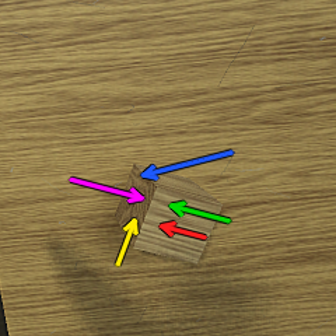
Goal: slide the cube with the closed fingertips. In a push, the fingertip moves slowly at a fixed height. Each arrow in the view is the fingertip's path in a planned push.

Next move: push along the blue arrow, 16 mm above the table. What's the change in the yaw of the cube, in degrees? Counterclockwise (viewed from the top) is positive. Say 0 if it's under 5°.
16

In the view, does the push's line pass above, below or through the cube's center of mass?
Above it

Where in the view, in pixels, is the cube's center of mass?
(163, 210)

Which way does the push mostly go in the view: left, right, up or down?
left

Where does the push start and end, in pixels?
From (231, 152) to (143, 175)
